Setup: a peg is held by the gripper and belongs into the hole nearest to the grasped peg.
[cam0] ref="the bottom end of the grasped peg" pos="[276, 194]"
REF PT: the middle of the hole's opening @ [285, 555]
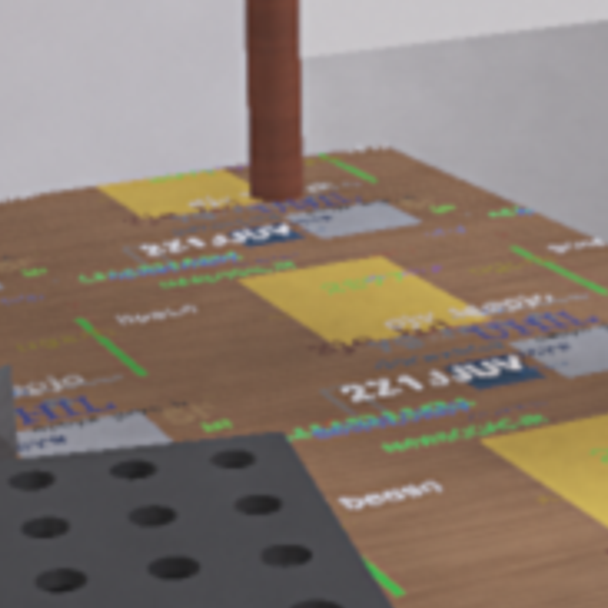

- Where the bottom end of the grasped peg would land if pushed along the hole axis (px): [285, 555]
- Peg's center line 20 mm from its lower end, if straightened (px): [274, 91]
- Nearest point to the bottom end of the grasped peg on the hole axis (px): [276, 195]
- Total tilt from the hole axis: 0.4 degrees
